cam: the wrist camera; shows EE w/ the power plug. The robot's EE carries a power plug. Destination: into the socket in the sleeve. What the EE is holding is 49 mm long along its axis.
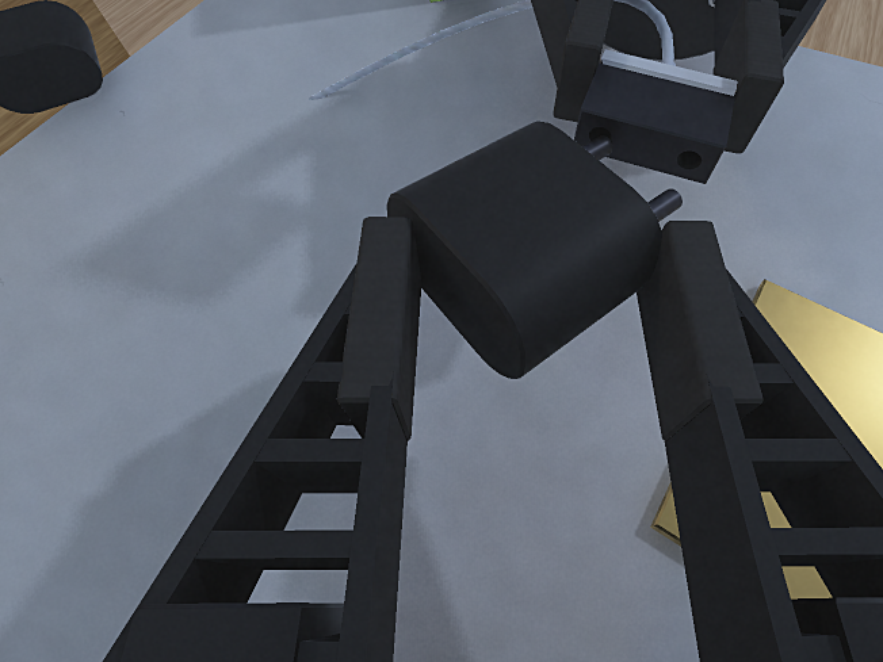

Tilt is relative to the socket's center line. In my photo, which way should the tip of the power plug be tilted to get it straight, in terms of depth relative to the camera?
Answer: Toward the camera
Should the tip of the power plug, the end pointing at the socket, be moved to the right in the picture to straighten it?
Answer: No
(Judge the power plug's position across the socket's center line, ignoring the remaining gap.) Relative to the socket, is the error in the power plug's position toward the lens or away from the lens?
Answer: Away from the lens
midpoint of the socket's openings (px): [644, 148]
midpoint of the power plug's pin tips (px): [639, 170]
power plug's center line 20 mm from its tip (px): [568, 213]
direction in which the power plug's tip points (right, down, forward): [0.78, -0.50, 0.37]
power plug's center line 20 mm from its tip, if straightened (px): [618, 242]
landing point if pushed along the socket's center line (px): [645, 151]
